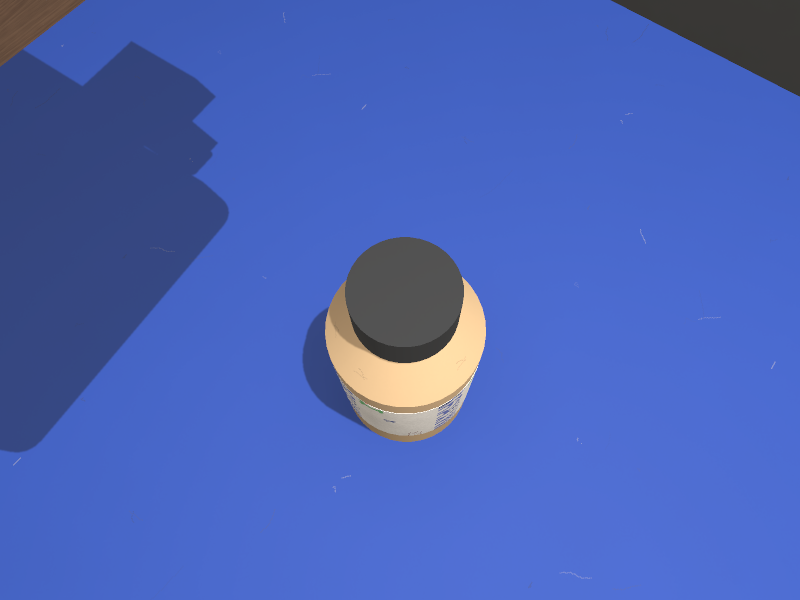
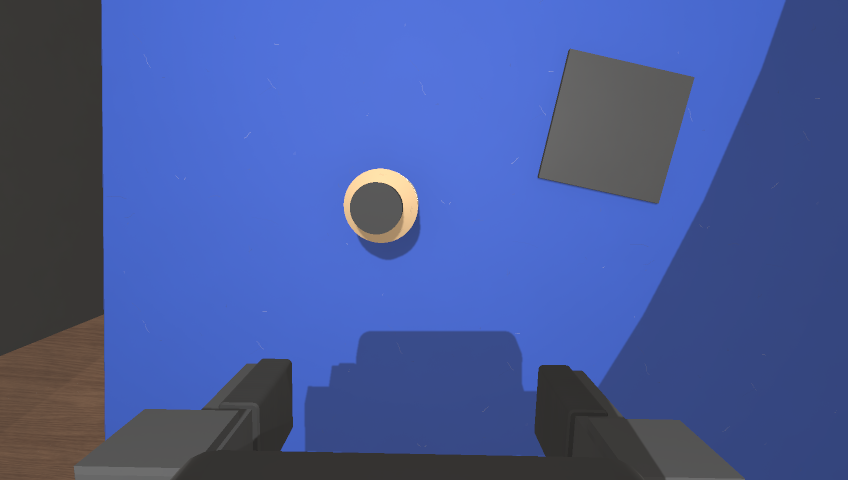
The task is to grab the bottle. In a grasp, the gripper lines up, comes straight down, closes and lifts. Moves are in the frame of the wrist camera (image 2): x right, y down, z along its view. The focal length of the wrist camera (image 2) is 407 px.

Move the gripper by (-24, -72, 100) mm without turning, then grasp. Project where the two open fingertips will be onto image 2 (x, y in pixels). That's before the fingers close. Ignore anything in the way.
(307, 202) and (447, 206)

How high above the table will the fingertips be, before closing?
73 mm

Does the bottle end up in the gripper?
Yes
